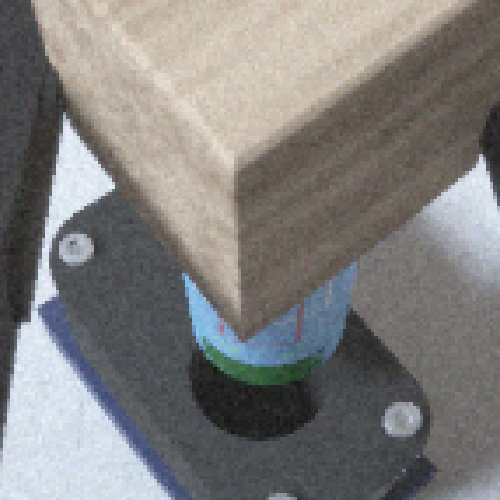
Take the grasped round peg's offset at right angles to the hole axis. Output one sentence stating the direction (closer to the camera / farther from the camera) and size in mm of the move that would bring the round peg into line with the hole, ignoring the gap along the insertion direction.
Move it 3.2 mm closer to the camera.
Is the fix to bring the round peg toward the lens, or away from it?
Toward the lens, 3.2 mm.
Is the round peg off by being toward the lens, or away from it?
Away from the lens, 3.2 mm.
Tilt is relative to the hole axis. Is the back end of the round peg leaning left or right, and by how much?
Left, 2°
